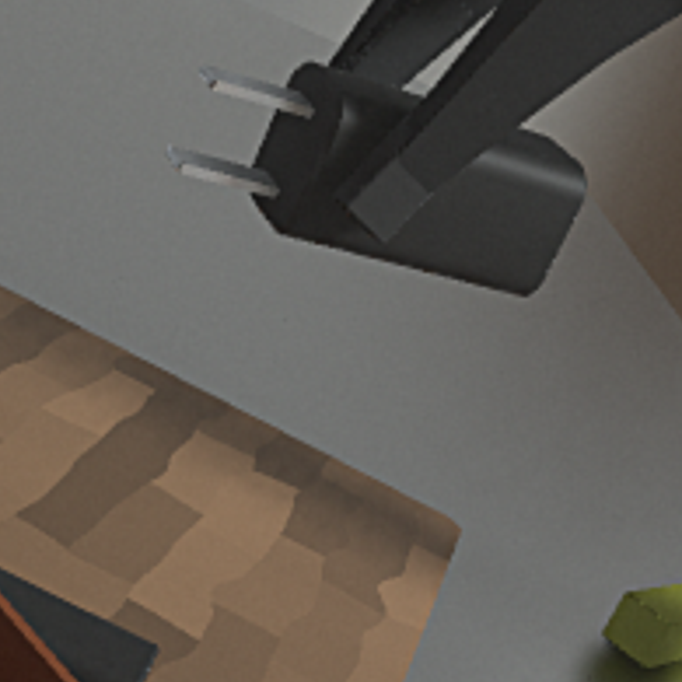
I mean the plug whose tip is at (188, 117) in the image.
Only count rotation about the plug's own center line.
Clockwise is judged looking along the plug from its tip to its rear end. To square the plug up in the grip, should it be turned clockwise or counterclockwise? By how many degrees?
counterclockwise, 4 degrees
